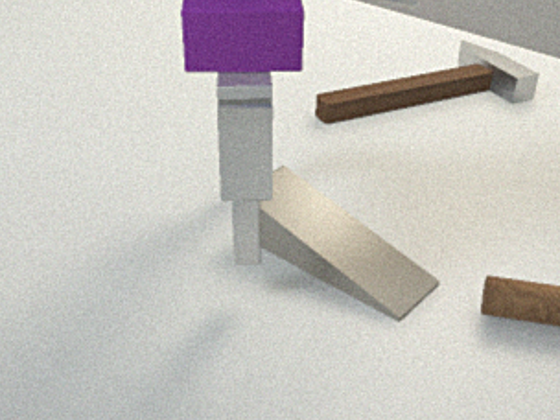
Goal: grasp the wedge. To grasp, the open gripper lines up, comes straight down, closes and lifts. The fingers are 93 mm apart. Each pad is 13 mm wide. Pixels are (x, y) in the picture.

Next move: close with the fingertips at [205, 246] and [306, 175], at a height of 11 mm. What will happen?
It's held firmly, and lifts cleanly.
